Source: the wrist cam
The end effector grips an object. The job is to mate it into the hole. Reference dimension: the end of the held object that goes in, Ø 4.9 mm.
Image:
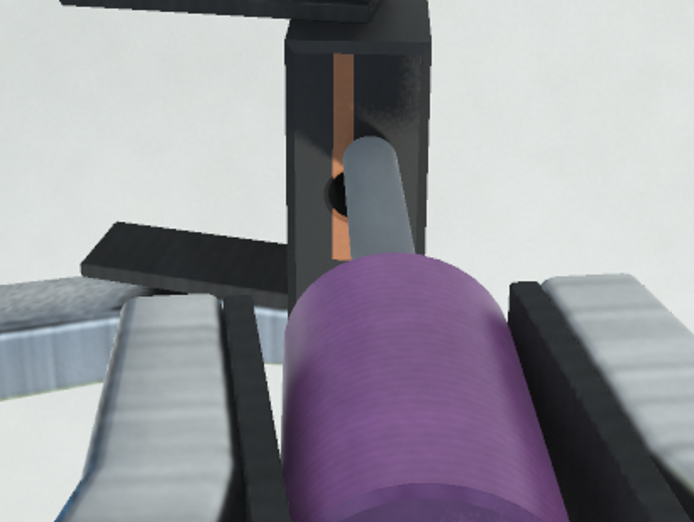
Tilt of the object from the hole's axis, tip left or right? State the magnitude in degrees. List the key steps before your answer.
Tip at x=369, y=159
30 mm back along its center line: x=394, y=341
If it were straight, that would be at x=361, y=339
The difference has a component of 33.2 px right
At about 15.0 px/mm, that's 33.2 / 15.0 = 2.2 mm
Its back end leans asin(2.2 / 30) = 4° that way, so its tip points left
Final answer: left, 4°
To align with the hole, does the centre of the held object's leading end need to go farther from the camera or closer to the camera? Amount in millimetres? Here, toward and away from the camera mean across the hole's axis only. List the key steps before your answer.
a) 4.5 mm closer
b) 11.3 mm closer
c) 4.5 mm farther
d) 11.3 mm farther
Tip at x=369, y=159, hole at x=355, y=196
Gap along the axis ≈ 1.2 mm
Pushed straight in, it lands at x=369, y=154
Its miss has a component of 43.0 px closer to the camera
Scale that way ≈ 9.62 px/mm
Offset = 43.0 / 9.62 = 4.5 mm
Final answer: c
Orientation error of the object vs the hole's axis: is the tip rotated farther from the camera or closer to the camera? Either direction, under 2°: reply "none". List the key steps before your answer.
Tip at x=369, y=159
30 mm back along its center line: x=394, y=341
If it were straight, that would be at x=361, y=339
The difference has a component of 1.7 px closer to the camera
At about 12.62 px/mm, that's 1.7 / 12.62 = 0.1 mm
Its back end leans asin(0.1 / 30) = 0° that way
Final answer: none
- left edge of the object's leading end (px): x=342, y=158
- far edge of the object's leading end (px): x=368, y=183
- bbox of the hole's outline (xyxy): [328, 171, 382, 220]
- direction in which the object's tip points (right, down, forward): [0.14, -0.32, 0.94]
